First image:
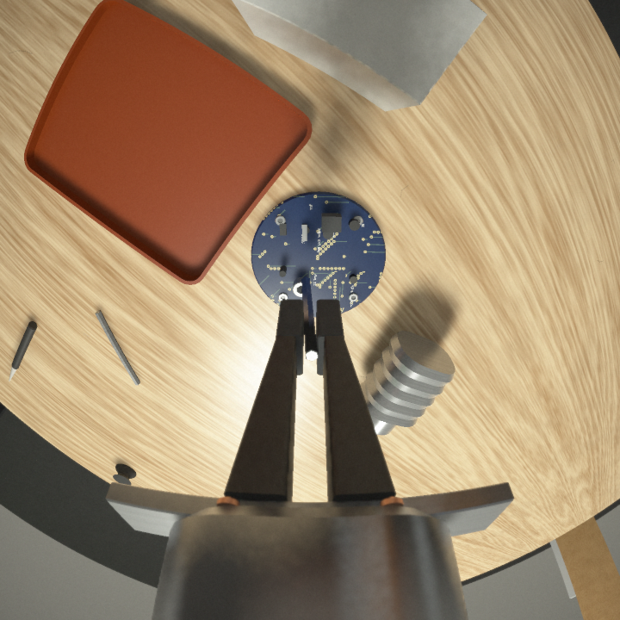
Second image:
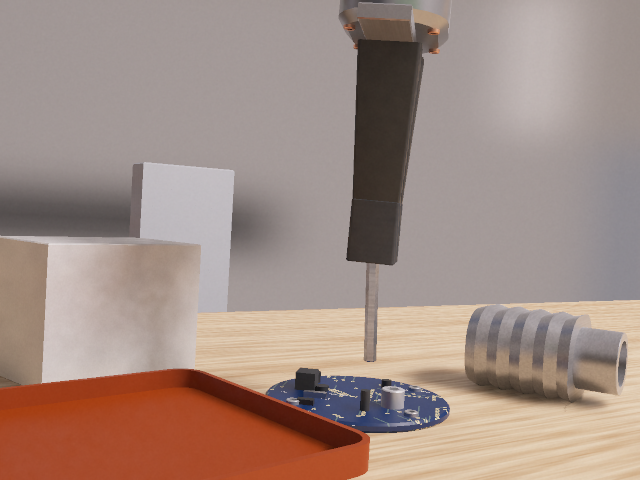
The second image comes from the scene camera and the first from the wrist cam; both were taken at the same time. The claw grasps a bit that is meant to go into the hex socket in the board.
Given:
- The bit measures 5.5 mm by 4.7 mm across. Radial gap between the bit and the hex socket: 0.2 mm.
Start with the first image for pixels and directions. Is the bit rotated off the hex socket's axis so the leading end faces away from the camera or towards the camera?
Away
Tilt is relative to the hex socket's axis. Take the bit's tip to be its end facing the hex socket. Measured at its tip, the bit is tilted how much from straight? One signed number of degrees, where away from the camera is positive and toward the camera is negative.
+2°
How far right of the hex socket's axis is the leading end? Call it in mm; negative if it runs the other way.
2.6
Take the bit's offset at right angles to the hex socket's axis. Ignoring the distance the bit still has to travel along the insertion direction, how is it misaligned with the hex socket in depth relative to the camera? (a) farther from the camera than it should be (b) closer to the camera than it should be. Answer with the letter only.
b
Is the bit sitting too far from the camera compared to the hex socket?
No
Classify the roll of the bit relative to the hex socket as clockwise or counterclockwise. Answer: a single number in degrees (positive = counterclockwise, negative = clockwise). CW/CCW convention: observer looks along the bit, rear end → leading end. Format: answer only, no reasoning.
5
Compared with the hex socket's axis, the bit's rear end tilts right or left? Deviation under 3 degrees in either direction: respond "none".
none
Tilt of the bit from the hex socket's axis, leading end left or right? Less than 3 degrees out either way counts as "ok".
ok
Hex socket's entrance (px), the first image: (301, 289)
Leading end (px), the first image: (305, 280)
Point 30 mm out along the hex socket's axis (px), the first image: (299, 315)
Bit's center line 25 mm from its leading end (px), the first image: (307, 300)
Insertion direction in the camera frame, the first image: [0.00, -0.50, 0.87]
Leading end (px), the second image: (369, 361)
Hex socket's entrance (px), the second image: (393, 388)
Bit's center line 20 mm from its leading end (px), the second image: (371, 315)
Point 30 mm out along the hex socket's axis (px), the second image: (397, 319)
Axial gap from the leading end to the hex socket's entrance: 10.4 mm
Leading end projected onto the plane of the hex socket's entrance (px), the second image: (368, 384)
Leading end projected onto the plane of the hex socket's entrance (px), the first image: (306, 273)
